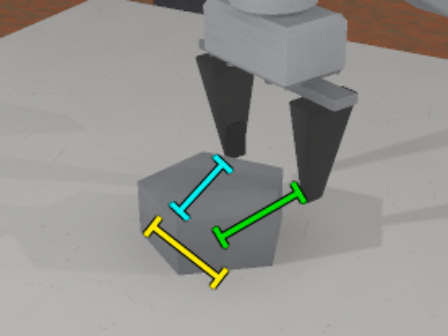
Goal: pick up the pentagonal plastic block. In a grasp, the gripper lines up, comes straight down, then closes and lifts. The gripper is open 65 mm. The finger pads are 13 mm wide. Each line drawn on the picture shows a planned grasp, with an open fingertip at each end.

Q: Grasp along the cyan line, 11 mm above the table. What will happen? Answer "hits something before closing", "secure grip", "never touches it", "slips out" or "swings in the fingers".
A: hits something before closing
